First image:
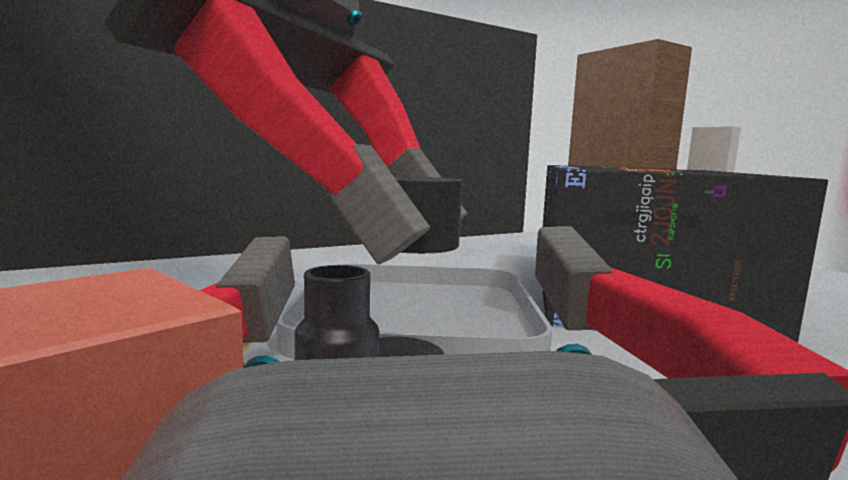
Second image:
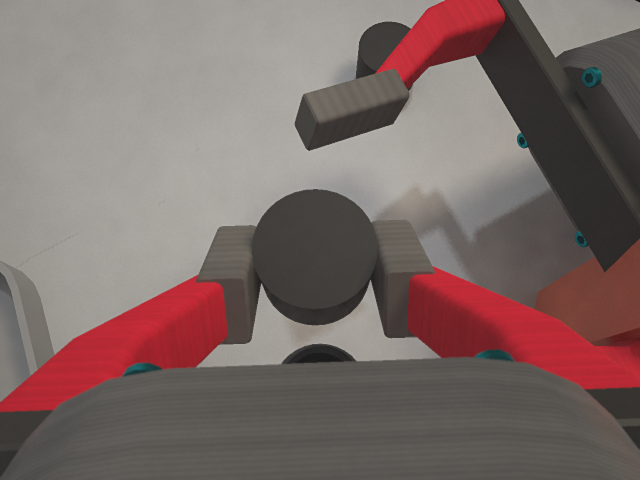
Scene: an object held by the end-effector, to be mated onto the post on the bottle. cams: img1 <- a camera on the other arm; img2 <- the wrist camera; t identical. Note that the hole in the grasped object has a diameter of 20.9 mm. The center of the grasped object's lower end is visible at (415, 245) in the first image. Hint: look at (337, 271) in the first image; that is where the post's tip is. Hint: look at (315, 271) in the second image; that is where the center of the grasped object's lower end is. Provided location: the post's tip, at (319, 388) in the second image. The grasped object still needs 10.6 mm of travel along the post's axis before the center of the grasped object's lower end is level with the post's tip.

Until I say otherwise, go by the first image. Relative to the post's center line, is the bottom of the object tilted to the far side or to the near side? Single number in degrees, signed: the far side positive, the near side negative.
0

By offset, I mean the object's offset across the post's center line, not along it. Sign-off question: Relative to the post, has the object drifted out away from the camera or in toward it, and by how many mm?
In toward the camera, 11.1 mm

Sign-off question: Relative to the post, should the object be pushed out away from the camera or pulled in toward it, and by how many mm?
Out away from the camera, 11.1 mm
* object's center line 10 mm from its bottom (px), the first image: (416, 209)
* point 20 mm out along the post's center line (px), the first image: (337, 205)
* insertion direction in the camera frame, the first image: [-0.03, 0.98, 0.19]
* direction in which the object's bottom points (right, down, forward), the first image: [-0.03, 0.98, 0.19]
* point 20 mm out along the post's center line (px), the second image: (319, 381)
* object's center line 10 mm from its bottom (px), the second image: (315, 259)
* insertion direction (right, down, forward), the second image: [0.00, 0.32, 0.95]
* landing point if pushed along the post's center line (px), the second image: (316, 283)
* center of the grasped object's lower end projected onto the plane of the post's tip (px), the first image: (414, 281)
